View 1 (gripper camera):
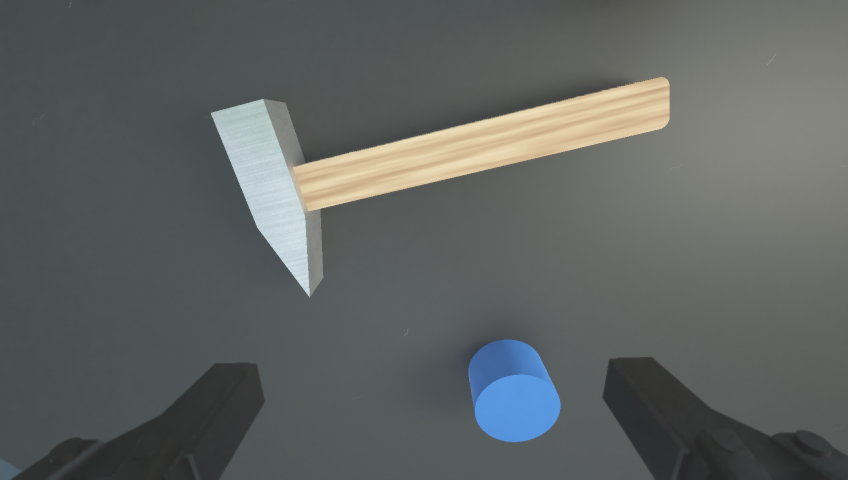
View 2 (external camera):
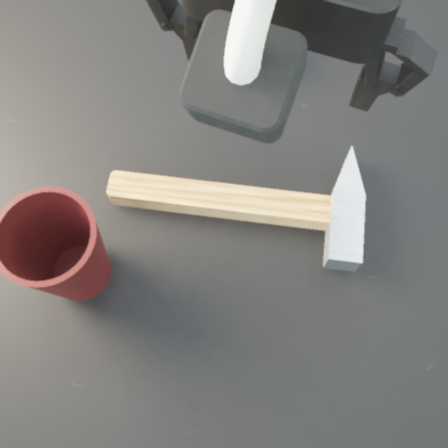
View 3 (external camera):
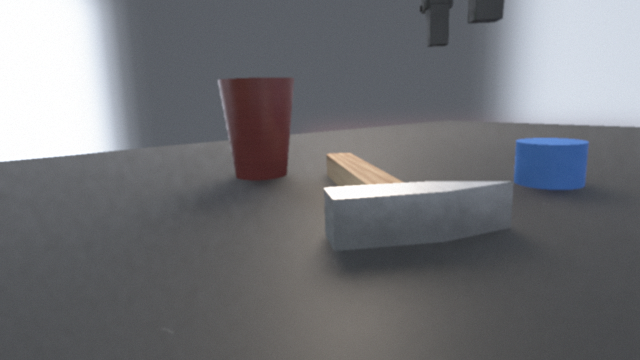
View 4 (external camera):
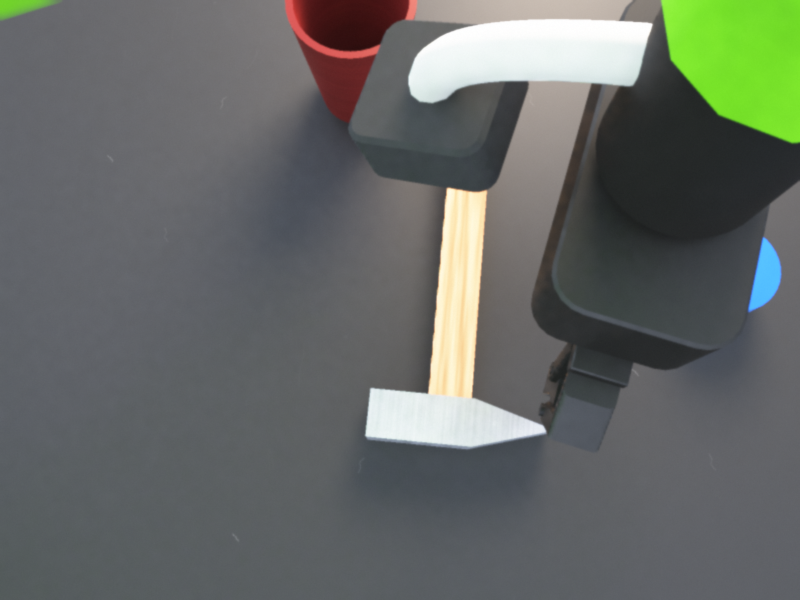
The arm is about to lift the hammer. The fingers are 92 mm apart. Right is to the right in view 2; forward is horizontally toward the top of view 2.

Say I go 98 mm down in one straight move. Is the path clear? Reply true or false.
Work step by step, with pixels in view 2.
Path of the gripper's tip: (278, 76) to (268, 152)
Height above the table: 98 mm to 0 mm
After 76 mm, a finger hits the hammer at (343, 167).
Answer: false
